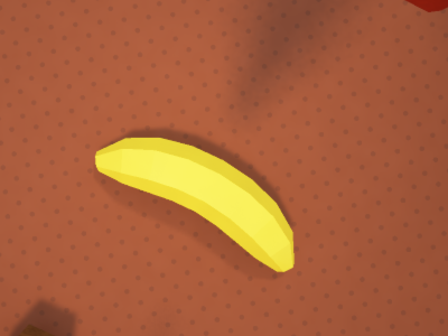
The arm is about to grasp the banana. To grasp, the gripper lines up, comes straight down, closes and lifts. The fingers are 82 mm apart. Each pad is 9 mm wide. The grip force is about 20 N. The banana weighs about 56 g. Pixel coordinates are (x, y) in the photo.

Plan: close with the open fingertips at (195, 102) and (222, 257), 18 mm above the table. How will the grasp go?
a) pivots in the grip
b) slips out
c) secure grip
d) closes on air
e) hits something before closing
b
